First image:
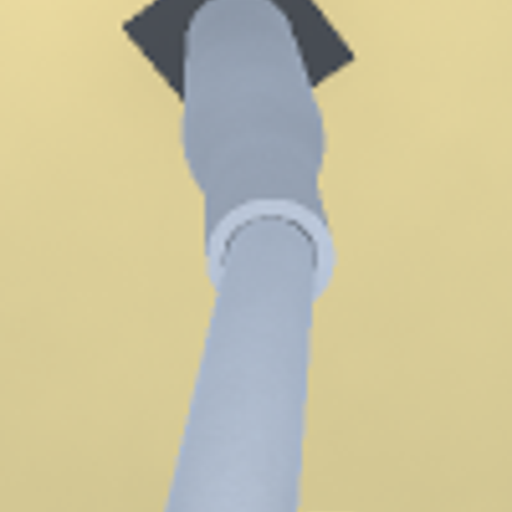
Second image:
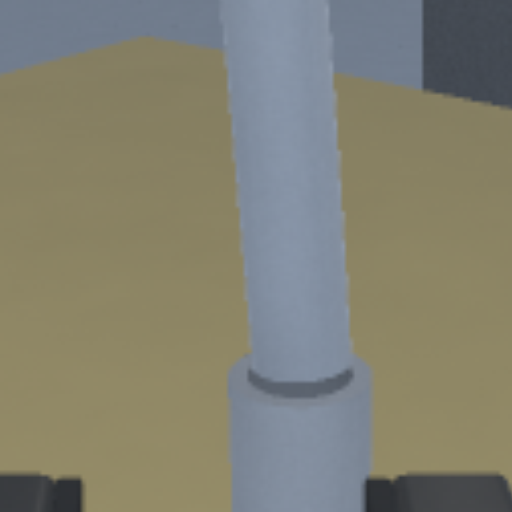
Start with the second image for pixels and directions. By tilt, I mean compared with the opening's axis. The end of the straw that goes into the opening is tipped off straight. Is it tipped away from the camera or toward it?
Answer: toward
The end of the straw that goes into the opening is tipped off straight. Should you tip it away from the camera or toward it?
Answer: away
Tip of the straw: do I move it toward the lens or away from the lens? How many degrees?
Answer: Away from the lens, 4°
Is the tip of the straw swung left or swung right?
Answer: It's swung right.
